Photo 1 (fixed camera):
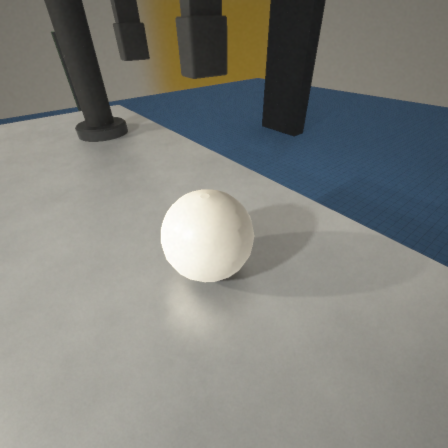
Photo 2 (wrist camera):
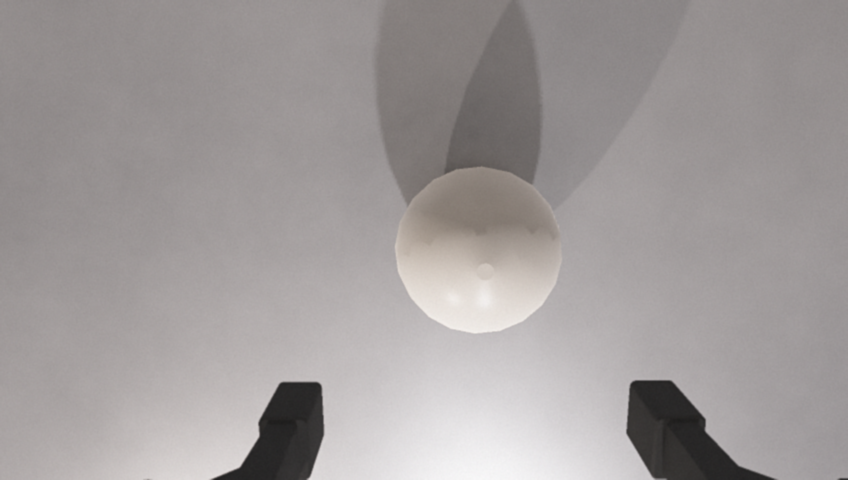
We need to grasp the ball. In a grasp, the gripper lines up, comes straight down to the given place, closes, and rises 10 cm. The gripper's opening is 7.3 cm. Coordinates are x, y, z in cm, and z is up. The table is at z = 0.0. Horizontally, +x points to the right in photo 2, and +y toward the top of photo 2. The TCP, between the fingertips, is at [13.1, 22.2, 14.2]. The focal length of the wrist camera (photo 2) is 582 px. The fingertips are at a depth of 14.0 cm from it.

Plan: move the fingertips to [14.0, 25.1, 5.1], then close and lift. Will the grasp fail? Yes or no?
Yes

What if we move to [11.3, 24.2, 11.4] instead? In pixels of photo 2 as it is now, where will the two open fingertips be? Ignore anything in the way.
[273, 293] and [533, 291]

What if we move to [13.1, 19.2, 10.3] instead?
[349, 433] and [579, 432]

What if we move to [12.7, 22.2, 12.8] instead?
[316, 382] and [593, 381]

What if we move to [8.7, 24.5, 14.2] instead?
[132, 317] and [444, 315]

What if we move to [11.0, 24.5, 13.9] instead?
[234, 313] and [539, 311]

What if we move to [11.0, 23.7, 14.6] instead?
[228, 353] and [545, 352]

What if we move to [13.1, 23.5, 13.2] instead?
[329, 340] and [617, 338]

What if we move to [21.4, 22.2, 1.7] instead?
[556, 269] and [719, 268]
